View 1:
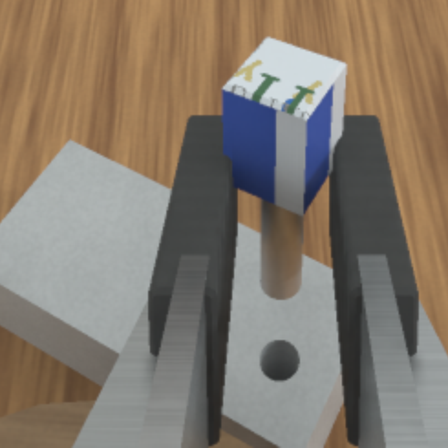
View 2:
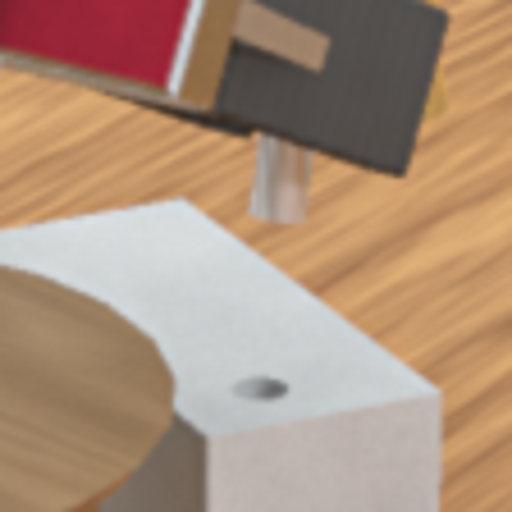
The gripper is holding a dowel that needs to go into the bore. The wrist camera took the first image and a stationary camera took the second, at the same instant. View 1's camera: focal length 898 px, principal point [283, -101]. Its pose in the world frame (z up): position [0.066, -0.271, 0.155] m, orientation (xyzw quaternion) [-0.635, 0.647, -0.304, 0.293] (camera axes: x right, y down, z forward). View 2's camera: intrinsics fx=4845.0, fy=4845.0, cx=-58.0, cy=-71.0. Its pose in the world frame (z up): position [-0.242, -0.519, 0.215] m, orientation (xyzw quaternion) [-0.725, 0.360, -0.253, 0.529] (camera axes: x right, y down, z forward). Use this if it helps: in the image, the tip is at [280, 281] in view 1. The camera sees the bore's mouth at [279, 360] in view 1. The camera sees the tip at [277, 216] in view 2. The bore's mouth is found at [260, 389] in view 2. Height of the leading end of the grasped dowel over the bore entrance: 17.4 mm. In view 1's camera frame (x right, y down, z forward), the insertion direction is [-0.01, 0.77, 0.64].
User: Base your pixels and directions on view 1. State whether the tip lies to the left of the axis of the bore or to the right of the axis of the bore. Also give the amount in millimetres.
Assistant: 0 mm
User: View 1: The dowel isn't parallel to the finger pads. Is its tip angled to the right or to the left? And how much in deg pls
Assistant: Left, 1°
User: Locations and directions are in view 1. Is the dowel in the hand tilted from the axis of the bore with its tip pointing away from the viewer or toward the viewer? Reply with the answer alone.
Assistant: Toward
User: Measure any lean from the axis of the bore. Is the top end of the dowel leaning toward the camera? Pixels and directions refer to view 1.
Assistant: No
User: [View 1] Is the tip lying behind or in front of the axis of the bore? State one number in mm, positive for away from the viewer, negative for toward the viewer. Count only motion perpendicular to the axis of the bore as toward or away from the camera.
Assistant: 3
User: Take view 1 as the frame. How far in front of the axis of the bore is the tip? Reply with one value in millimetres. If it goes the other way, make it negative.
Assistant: -3
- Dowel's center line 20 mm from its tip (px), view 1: [283, 171]
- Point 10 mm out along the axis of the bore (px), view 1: [279, 327]
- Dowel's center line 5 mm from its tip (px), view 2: [283, 166]
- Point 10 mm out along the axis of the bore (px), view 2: [260, 294]
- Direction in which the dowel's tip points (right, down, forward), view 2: [-0.11, 0.98, 0.17]
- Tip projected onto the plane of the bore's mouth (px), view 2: [276, 380]
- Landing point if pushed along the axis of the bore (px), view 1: [280, 341]
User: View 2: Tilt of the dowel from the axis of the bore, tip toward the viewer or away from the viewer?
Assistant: Toward
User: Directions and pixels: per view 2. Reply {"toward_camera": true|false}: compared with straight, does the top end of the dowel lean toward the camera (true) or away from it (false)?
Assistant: {"toward_camera": false}
